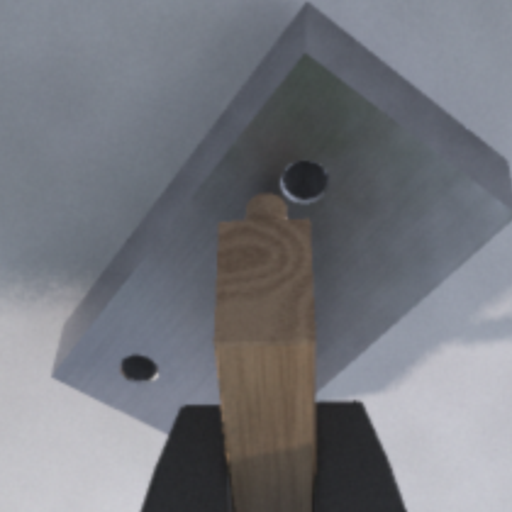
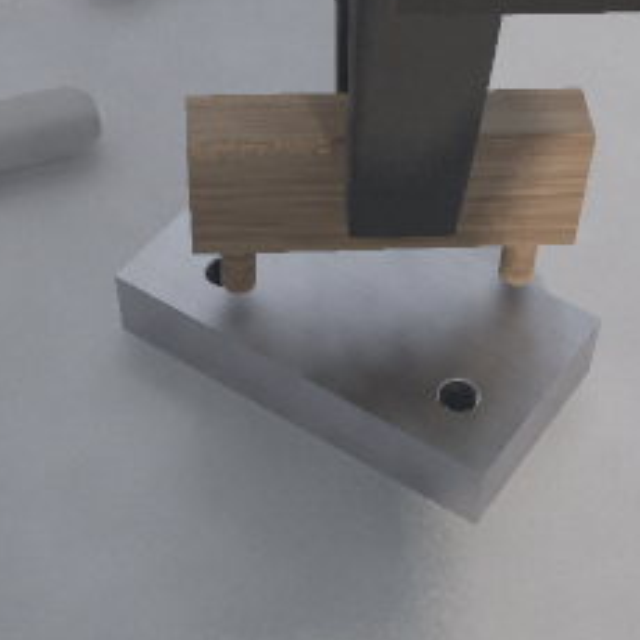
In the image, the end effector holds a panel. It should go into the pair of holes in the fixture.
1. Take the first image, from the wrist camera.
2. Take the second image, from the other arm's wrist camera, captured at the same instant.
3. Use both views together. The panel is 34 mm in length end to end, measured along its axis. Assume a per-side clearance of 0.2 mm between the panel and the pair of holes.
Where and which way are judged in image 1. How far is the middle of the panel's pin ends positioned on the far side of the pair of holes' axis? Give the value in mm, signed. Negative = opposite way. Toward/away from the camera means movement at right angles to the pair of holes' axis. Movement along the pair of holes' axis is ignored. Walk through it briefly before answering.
Image 1: leading end at (271, 331), pair of holes at (213, 285)
Image 2: leading end at (378, 279), pair of holes at (337, 331)
Let g be the gap along the axis, d the offset away from image 1's camera, and s the offset to the right in image 1
s ≈ 9.5 mm
In image 1 it looks 5.7 mm out along the axis: 0.64 g + 0.77 d - 0.04 s = 5.7
In image 2 it looks 6.3 mm across the axis (right is positive): 1.0 d + 0.02 s = 6.3
Solving: g = 2.1 mm, d = 6.1 mm
Answer: 6.1
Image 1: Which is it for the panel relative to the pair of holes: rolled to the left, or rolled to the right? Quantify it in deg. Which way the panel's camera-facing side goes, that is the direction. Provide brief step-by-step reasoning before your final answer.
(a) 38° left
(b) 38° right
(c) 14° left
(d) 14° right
Across its leading end, its midline runs from (254, 331) to (289, 330)
Matched to the pair of holes, that would run from (257, 323) to (285, 338)
So it's rolled about 38° to the left
Answer: a
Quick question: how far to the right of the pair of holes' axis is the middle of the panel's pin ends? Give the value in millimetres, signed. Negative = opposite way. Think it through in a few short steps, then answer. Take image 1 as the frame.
Leading end at (271, 331), pair of holes at (213, 285)
Gap along the axis ≈ 2.2 mm
Pushed straight in, it lands at (272, 321)
Its miss has a component of 61.6 px to the right
Scale that way ≈ 6.45 px/mm
Offset = 61.6 / 6.45 = 9.6 mm
Answer: 9.6
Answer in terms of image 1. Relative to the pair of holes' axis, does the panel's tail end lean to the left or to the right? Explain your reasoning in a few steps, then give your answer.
Leading end at (271, 331)
30 mm back along its center line: (273, 481)
If it were straight, that would be at (263, 479)
The difference has a component of 9.8 px to the right
At about 7.26 px/mm, that's 9.8 / 7.26 = 1.3 mm
Its tail end leans asin(1.3 / 30) = 2° that way, so its leading end points to the left
Answer: Right
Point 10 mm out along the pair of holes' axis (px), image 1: (208, 330)
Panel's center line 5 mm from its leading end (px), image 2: (379, 257)
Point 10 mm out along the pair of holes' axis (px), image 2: (339, 289)
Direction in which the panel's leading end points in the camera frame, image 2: [-0.04, 0.67, 0.74]
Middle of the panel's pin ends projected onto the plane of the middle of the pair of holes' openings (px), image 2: (377, 289)
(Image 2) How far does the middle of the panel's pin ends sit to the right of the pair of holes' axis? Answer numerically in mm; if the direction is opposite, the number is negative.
6.1
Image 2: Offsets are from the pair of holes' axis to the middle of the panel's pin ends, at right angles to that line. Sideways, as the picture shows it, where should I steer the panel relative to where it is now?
Further left
